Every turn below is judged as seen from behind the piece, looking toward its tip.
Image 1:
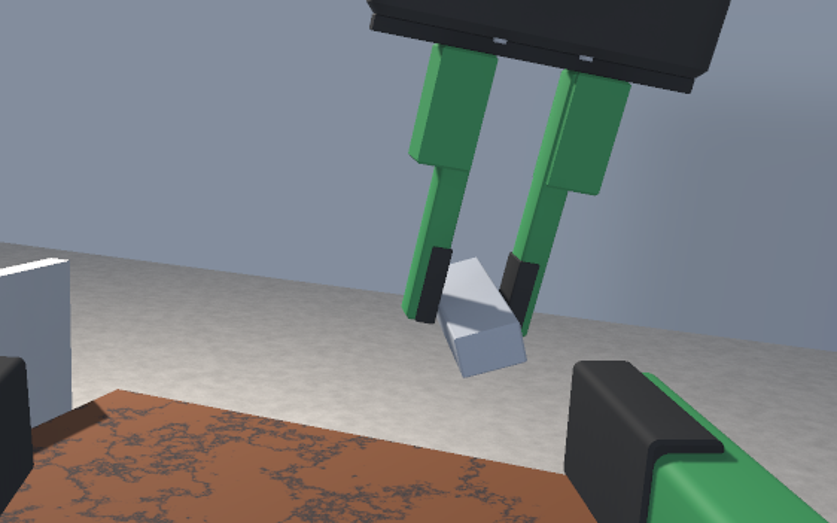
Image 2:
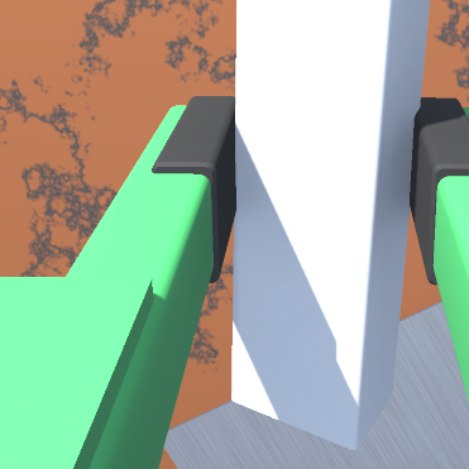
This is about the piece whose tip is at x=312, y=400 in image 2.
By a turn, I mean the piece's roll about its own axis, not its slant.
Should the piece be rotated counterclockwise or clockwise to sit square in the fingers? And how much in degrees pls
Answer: counterclockwise, 27°
